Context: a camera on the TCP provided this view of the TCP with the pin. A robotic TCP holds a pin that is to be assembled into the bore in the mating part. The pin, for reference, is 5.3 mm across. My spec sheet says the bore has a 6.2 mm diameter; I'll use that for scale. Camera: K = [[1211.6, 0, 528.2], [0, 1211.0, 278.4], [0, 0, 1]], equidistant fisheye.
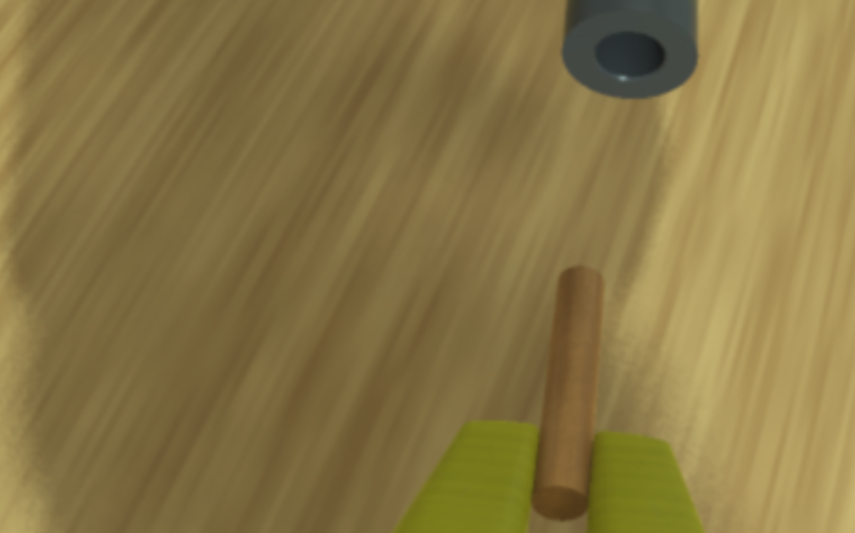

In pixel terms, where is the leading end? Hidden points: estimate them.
(581, 284)
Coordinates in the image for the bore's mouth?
(629, 56)
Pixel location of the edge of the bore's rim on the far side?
(628, 78)
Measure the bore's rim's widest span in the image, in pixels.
70
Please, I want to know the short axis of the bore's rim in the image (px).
45
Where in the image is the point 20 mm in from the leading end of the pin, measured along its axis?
(568, 419)
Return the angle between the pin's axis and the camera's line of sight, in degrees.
41.5
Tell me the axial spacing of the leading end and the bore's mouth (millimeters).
3.4
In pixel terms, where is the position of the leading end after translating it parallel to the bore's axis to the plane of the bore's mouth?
(583, 257)
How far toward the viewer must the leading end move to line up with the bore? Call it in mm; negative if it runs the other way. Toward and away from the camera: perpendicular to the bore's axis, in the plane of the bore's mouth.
34.4
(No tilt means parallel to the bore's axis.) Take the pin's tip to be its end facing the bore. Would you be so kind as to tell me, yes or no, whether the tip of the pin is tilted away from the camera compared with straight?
Yes
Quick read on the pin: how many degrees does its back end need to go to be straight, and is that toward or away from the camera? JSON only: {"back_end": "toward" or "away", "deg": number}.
{"back_end": "away", "deg": 18.8}
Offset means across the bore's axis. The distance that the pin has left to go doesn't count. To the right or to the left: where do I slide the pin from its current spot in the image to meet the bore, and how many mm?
To the right, 3.3 mm
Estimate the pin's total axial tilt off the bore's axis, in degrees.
18.8
